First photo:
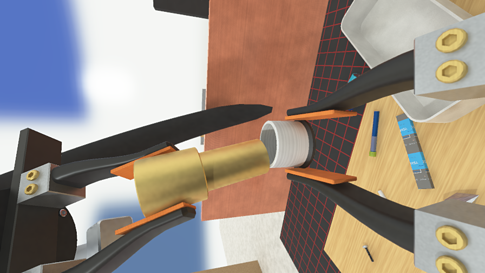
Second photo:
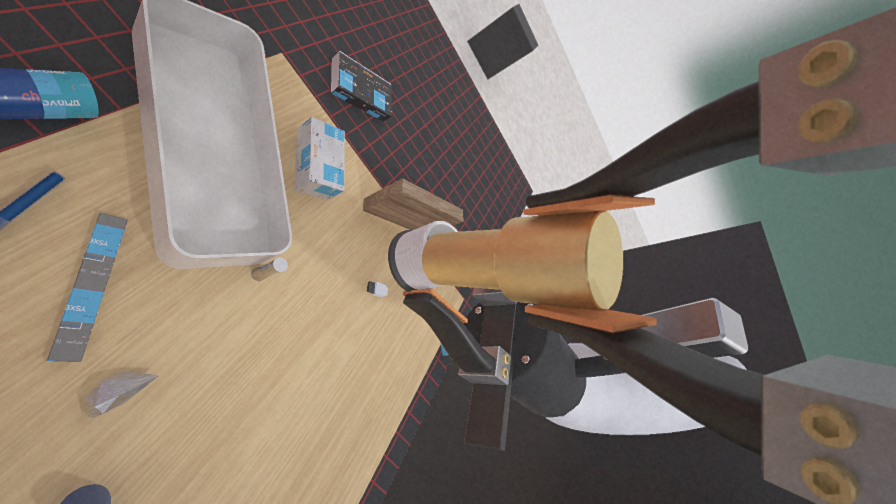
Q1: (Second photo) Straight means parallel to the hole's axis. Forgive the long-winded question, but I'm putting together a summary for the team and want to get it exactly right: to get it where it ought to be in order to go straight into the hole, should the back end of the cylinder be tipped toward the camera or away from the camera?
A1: Away
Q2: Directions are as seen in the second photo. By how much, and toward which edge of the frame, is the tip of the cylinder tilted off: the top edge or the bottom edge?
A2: 13° toward the top edge
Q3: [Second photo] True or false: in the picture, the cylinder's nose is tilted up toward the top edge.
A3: True
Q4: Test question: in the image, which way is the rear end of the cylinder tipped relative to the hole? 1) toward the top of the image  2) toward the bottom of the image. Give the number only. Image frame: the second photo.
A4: 2
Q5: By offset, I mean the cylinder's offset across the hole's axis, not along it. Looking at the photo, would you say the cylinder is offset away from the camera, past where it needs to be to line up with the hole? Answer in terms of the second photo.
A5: No
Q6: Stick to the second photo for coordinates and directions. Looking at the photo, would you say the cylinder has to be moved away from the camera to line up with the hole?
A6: Yes
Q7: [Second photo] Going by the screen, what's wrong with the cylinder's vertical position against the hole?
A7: It's low
